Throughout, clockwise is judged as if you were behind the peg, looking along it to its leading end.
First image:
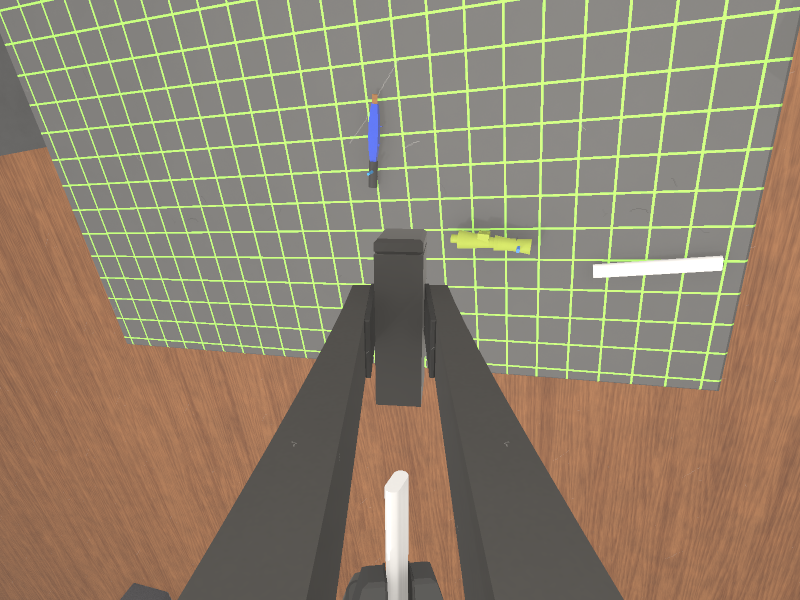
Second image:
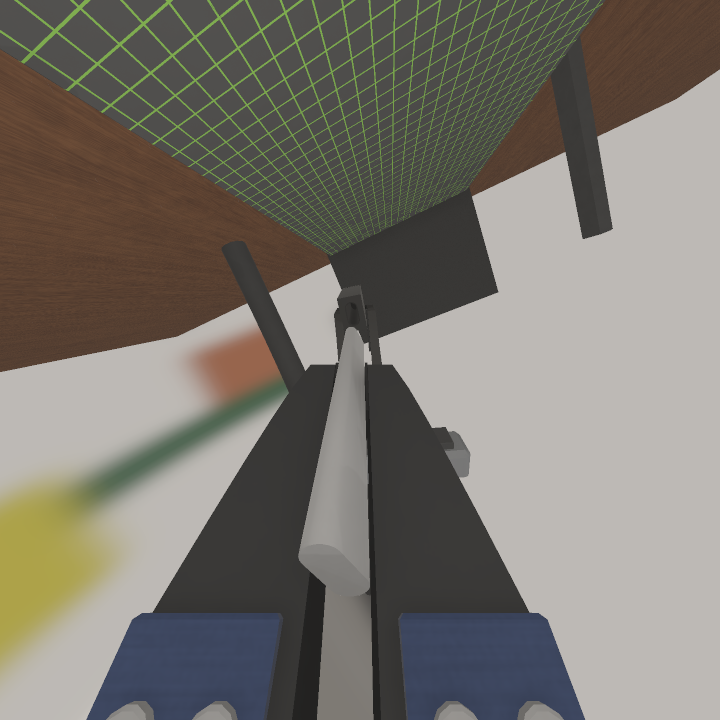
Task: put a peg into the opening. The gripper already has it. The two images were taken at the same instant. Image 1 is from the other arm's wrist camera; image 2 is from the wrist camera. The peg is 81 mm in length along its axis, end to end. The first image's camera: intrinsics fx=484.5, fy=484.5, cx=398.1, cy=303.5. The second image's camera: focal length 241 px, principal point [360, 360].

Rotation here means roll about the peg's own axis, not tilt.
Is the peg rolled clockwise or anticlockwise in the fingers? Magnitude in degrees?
anticlockwise, 29°
